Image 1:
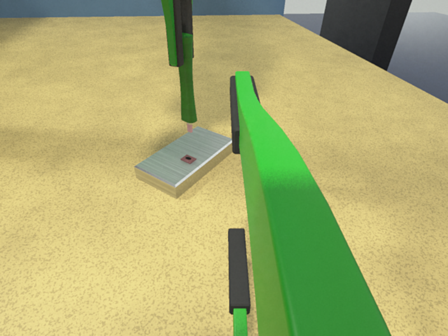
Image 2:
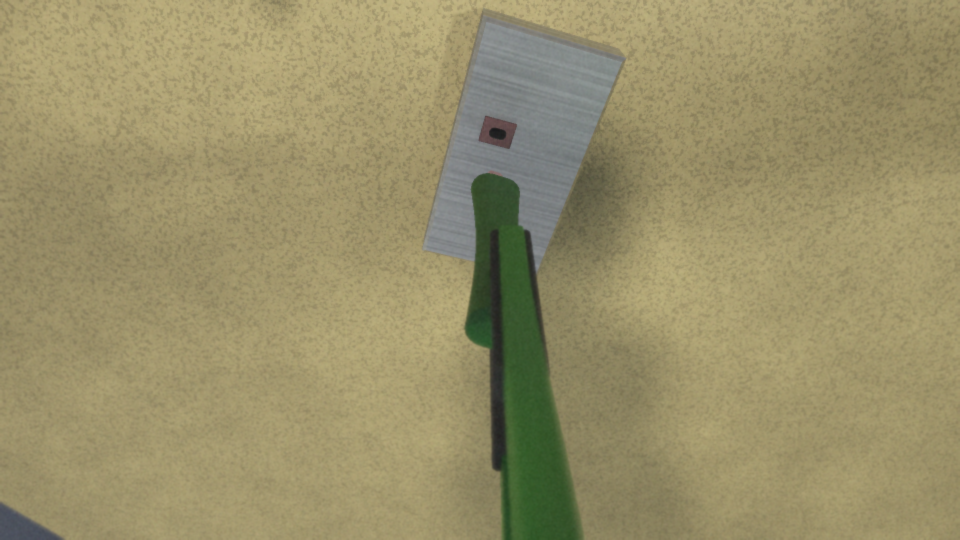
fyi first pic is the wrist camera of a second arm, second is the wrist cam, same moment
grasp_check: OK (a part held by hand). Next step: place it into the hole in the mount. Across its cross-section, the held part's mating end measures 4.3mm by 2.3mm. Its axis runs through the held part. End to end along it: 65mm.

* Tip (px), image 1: [190, 131]
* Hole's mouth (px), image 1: [188, 158]
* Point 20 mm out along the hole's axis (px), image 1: [186, 135]
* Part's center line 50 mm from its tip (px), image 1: [184, 61]
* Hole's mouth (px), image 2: [497, 133]
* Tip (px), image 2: [494, 175]
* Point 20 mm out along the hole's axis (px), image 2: [499, 161]
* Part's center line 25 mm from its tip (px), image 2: [496, 219]
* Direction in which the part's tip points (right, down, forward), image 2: [0.01, -0.53, 0.85]
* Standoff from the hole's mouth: 22.0 mm
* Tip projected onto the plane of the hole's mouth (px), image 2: [493, 143]
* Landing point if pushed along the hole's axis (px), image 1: [191, 156]
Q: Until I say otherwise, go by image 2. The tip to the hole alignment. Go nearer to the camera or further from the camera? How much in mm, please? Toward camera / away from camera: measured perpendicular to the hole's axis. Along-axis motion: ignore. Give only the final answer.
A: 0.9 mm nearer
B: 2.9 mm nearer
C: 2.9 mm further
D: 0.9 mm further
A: B
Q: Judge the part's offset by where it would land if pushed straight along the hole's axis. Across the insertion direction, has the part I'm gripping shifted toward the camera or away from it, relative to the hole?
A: It has shifted away from the camera.
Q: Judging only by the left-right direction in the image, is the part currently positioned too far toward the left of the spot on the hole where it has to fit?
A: Yes
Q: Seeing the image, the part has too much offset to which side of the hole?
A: The left
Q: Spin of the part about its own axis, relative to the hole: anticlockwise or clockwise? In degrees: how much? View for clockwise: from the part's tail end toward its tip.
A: Clockwise, 2°
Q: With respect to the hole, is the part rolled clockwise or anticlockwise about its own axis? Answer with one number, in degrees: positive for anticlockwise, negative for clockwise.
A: -2
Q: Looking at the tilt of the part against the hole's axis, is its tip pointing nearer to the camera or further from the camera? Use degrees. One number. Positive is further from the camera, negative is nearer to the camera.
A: 2
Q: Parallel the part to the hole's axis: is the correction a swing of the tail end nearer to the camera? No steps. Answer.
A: No
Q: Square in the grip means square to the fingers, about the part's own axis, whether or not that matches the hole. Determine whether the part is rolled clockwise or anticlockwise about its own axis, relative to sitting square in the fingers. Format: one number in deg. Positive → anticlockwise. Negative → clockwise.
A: -18
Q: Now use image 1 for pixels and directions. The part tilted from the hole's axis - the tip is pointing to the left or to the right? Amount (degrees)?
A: Right, 1°
